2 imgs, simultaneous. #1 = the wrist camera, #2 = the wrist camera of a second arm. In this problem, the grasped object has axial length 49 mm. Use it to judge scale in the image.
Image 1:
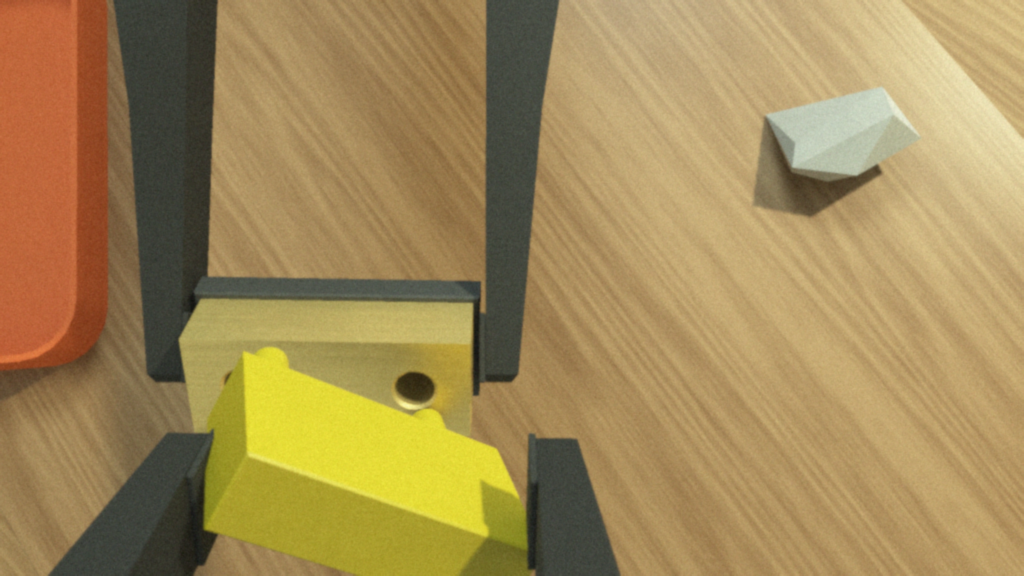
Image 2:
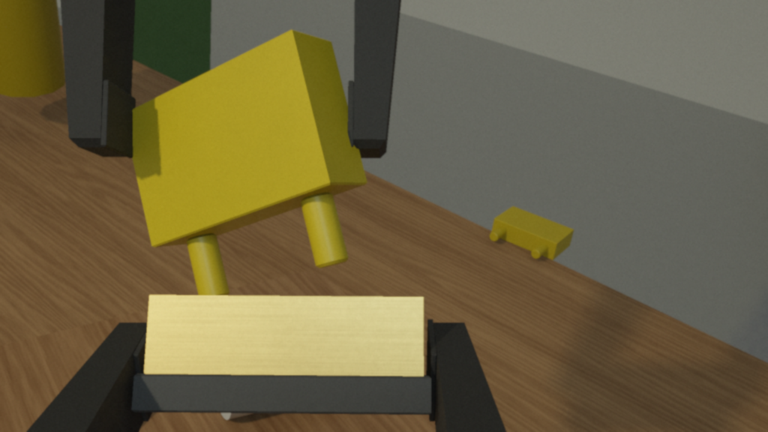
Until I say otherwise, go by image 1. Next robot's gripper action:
Tilt the grasped object's rear end 12.6° to the left and 9.4° further from the camera, pivoting on its leading end. Turn it 30.9° anticlockwise, as seen from its rear end. Shift the grasped object 4.3 mm to the left and 3.0 mm further from the camera. Then push it straight in.

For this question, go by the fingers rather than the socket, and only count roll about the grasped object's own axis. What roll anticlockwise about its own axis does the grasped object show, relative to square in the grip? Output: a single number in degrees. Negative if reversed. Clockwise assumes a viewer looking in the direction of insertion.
-30.2
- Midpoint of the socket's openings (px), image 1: [329, 389]
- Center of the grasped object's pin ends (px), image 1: [349, 393]
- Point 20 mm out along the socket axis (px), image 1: [312, 450]
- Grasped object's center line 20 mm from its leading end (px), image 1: [362, 446]
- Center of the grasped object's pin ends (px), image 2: [271, 282]
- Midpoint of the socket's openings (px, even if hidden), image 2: [293, 300]
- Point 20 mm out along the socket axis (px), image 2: [296, 214]
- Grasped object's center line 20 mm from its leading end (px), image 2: [250, 197]
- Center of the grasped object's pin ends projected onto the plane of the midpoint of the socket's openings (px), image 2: [270, 299]
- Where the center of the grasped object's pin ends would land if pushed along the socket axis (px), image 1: [352, 382]

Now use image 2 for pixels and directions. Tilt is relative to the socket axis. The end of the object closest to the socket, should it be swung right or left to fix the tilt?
It should be swung left.
